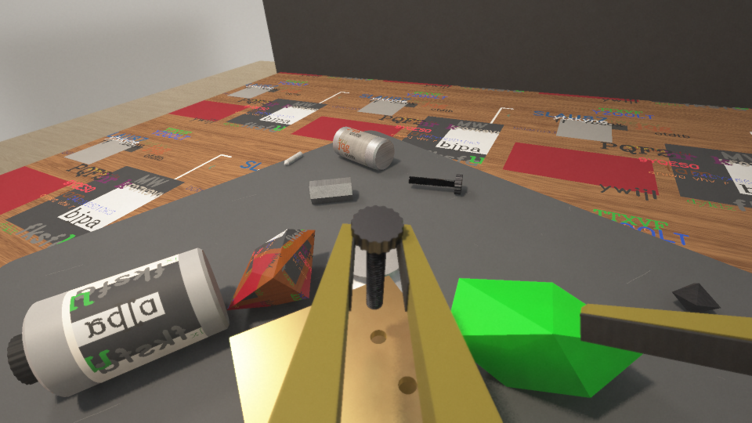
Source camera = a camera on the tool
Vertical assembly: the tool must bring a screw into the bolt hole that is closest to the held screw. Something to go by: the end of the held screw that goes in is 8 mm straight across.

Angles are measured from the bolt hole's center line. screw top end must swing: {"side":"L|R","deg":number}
{"side":"L","deg":4}
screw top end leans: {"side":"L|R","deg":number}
{"side":"R","deg":4}
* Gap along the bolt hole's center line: 23.3 mm
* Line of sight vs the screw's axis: 33°
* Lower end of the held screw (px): (374,302)
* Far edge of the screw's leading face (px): (374,295)
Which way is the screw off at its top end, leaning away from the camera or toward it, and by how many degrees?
Toward the camera, 9°
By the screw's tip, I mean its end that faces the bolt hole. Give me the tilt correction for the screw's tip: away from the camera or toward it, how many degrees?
Toward the camera, 9°
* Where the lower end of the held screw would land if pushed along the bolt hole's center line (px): (377,335)
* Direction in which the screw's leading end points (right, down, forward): [-0.02, 0.73, 0.68]
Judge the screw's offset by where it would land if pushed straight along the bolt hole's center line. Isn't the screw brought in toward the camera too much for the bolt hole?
No
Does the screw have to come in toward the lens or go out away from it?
in
